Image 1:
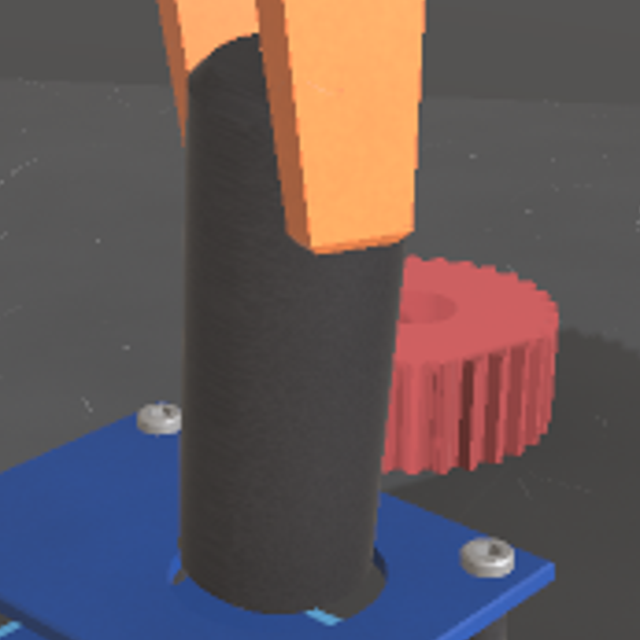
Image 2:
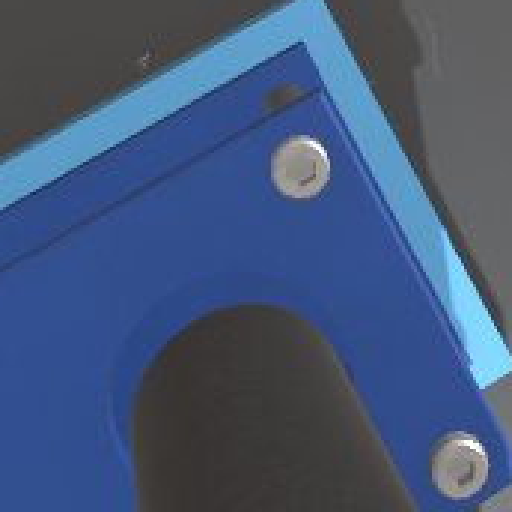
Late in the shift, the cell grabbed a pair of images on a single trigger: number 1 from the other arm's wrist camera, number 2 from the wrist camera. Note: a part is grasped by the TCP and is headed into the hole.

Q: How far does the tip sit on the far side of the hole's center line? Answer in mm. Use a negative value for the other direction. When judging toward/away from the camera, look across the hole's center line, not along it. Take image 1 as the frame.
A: -1
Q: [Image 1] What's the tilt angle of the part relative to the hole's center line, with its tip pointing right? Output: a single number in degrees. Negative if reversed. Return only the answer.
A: -3
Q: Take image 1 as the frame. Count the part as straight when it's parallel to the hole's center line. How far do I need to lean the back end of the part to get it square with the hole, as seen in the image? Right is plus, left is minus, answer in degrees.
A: -3°
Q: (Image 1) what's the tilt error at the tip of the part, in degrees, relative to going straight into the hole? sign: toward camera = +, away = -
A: -7°
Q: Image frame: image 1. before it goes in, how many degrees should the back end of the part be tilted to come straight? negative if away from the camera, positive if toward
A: -7°
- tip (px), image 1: (274, 564)
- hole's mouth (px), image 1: (278, 571)
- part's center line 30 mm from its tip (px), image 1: (289, 330)
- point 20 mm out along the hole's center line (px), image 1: (275, 411)
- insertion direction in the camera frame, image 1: [0.00, 0.87, 0.50]
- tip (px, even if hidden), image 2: (237, 406)
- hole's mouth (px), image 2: (232, 394)
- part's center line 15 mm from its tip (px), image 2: (263, 493)
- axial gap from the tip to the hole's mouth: 1 mm
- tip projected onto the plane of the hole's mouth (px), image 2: (236, 399)
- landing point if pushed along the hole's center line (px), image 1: (275, 574)
